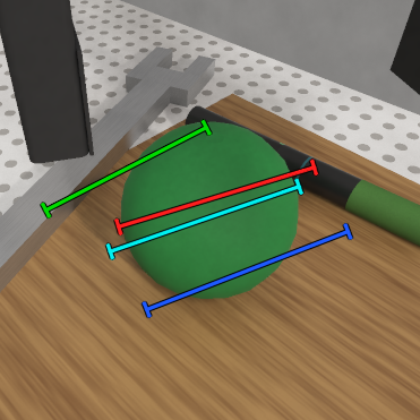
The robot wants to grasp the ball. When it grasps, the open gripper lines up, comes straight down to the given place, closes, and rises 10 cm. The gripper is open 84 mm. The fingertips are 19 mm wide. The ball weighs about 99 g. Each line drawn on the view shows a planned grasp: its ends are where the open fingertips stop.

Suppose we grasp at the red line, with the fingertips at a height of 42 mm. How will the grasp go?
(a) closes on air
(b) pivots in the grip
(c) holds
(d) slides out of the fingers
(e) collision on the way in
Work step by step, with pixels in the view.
Open fingertips: (118, 226) and (314, 167)
Way in: clear.
The fingers overlap it by 26 mm from their tips.
Width at the pads: 65 mm
Once gripped, the pads press on it about 10° from head-on.
Weight: about 99 g
Center of mass: (208, 211), 2 mm horizontally from the middle of where it's gripped
The pads can hold that.
Answer: c
